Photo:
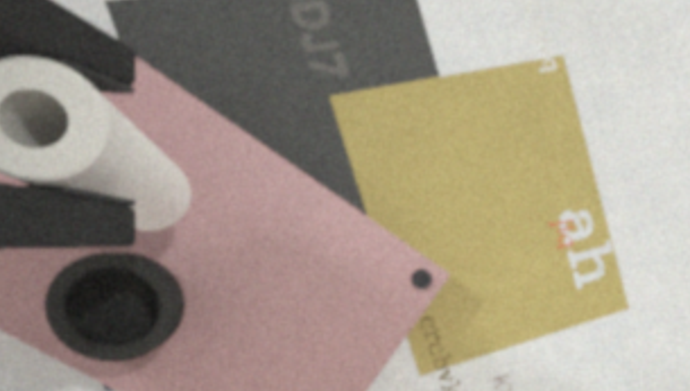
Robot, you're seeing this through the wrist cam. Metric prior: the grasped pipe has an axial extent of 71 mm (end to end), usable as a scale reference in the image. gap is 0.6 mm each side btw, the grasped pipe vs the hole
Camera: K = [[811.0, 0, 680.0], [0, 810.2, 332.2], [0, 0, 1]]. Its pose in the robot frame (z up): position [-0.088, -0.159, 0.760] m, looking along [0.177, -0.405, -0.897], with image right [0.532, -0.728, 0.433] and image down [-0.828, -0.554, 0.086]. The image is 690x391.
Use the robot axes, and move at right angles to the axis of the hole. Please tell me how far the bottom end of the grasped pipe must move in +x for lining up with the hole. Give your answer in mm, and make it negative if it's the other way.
-24.6
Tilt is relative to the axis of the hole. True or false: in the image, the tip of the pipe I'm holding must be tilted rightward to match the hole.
False
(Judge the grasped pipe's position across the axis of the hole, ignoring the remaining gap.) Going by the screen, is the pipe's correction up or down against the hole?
The correction is down on the screen.
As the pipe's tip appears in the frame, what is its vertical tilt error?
Tip tilted down
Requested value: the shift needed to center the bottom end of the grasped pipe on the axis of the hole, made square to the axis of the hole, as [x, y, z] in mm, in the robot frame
[-24.6, -7.5, 0.0]
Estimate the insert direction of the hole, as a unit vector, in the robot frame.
[0.00, 0.00, -1.00]
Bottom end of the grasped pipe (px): [146, 192]
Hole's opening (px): [112, 307]
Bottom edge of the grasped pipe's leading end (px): [148, 230]
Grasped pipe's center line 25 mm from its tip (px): [118, 173]
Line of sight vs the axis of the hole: 10°
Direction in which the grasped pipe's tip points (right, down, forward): [-0.40, -0.03, 0.92]
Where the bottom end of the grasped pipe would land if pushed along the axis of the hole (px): [151, 194]
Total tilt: 4°
